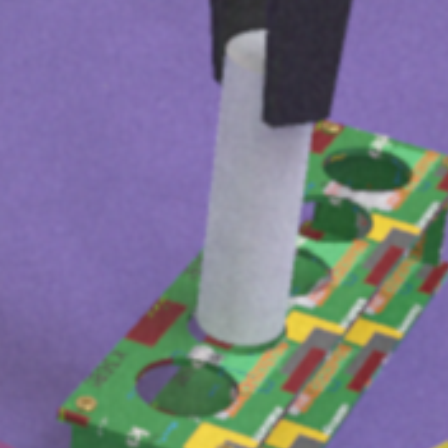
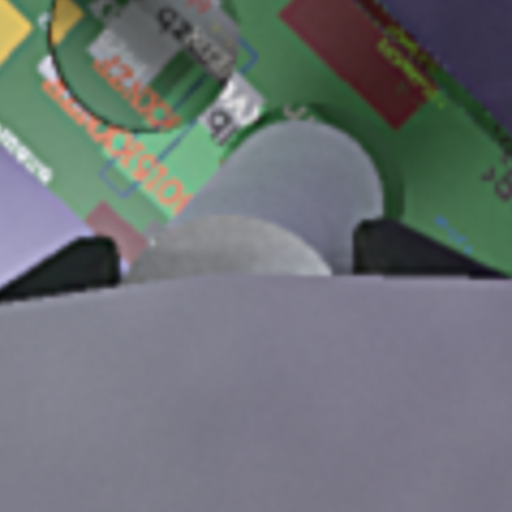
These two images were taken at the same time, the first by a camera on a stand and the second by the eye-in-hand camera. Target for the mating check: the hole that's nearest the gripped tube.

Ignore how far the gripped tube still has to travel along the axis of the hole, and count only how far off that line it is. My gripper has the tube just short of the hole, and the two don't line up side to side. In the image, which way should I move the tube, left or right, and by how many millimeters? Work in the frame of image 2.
Right, 1.1 mm
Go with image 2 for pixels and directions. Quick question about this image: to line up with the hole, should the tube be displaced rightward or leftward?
It should be displaced rightward.
